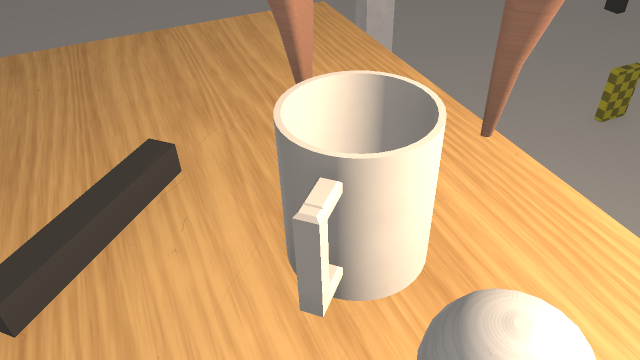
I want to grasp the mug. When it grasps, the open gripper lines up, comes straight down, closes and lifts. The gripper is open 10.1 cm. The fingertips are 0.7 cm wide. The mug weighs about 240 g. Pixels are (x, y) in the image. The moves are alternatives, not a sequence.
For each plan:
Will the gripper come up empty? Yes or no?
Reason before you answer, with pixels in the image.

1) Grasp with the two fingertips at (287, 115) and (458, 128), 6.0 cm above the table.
Way in: clear.
The fingers overlap it by 3.4 cm from their tips.
They only catch its edge, so the first finger pushes it aside.
Answer: Yes

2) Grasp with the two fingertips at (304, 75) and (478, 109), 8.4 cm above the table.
Way in: clear.
The fingers overlap it by 1.0 cm from their tips.
They meet a corner or a slope.
That's too steep for friction to hold.
Answer: Yes

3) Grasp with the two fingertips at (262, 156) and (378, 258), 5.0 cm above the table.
Way in: clear.
The fingers overlap it by 4.4 cm from their tips.
Width at the pads: 7.0 cm
Once gripped, the pads press on it about 30° from head-on.
Weight: about 240 g
Center of mass: (353, 200), 2.4 cm horizontally from the middle of where it's gripped
The pads can hold that.
Answer: No

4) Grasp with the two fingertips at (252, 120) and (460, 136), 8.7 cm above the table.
Way in: clear.
The fingers overlap it by 0.7 cm from their tips.
Width at the pads: 8.1 cm
Once gripped, the pads press on it about 10° from head-on.
Weight: about 240 g
Center of mass: (353, 200), 0.5 cm horizontally from the middle of where it's gripped
The pads can hold that.
Answer: No

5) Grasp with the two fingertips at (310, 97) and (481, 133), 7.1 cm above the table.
Way in: clear.
The fingers overlap it by 2.3 cm from their tips.
They meet a corner or a slope.
That's too steep for friction to hold.
Answer: Yes
